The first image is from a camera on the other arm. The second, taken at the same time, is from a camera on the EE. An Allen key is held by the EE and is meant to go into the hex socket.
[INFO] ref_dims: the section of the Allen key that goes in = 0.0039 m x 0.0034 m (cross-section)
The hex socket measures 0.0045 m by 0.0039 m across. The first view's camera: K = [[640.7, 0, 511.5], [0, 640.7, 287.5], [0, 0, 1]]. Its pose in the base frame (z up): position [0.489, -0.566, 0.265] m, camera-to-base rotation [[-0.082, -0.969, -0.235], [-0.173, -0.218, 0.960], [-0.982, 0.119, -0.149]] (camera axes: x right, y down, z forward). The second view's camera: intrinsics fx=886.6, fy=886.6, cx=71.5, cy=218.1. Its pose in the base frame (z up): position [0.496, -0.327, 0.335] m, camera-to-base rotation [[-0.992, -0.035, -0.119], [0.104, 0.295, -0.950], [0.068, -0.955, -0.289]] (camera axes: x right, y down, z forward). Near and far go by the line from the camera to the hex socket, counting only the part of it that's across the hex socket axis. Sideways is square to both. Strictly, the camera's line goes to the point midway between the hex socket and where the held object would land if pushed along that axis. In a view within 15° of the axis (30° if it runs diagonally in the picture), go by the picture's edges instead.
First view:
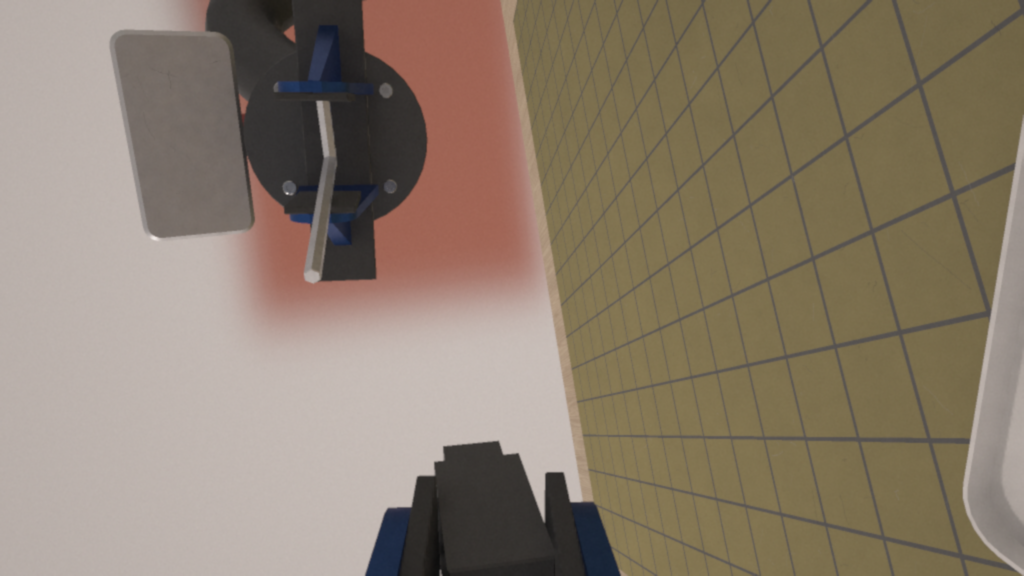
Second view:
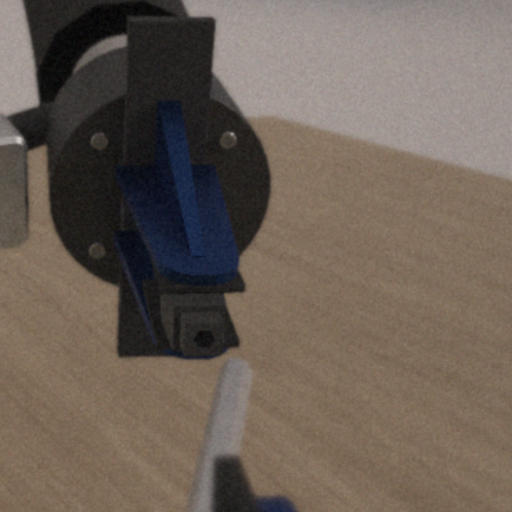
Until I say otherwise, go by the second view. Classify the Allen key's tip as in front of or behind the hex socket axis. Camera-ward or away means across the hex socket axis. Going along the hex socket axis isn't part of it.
In front

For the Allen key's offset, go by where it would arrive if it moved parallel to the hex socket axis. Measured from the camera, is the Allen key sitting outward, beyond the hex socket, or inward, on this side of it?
Inward
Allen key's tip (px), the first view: (312, 276)
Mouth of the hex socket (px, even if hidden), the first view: (471, 470)
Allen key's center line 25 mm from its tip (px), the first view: (320, 222)
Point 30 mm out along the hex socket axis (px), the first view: (451, 377)
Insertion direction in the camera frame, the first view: [0.18, 0.28, -0.94]
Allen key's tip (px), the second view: (236, 370)
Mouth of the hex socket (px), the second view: (204, 339)
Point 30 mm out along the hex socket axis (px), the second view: (236, 412)
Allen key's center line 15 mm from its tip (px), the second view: (223, 432)
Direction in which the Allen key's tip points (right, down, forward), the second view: [0.26, -0.28, 0.92]
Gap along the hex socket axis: 67.5 mm
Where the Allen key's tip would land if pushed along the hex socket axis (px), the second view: (160, 214)
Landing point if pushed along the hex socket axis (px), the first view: (249, 422)
